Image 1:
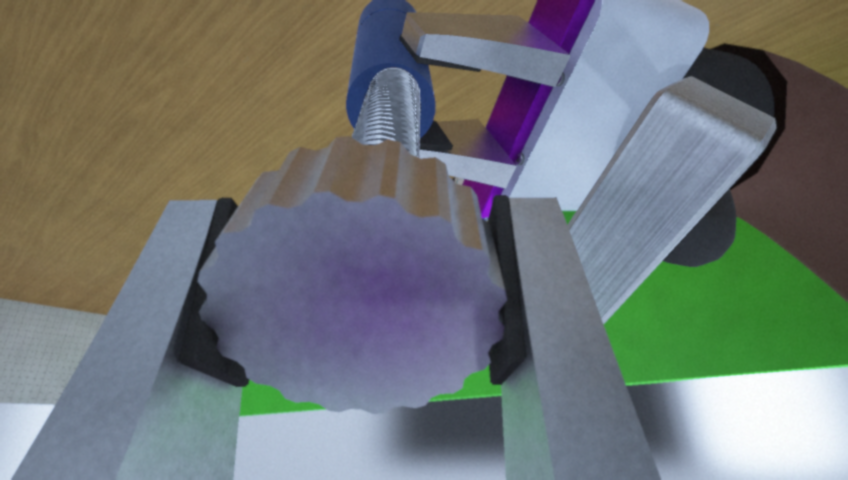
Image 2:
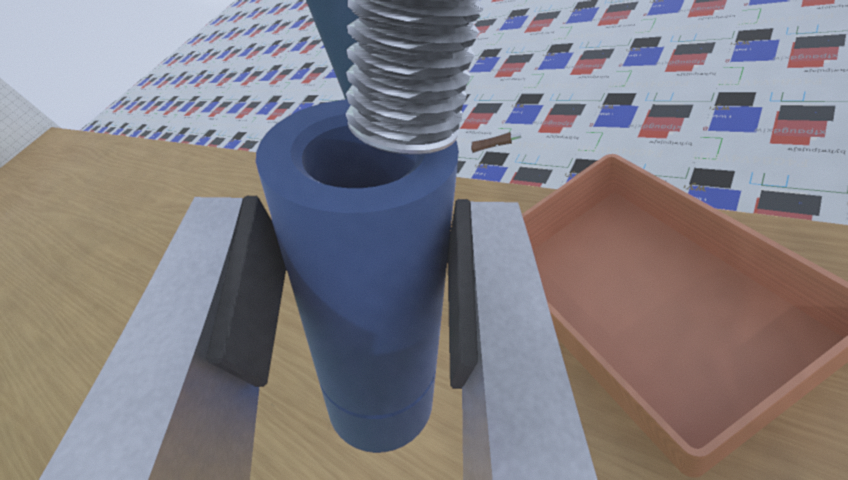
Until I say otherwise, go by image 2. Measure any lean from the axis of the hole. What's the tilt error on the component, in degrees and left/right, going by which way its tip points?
6° left
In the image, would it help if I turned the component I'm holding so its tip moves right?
Yes
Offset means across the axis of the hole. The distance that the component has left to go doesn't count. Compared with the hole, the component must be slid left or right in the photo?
Left
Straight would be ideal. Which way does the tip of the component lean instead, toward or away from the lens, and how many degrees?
Toward the lens, 4°
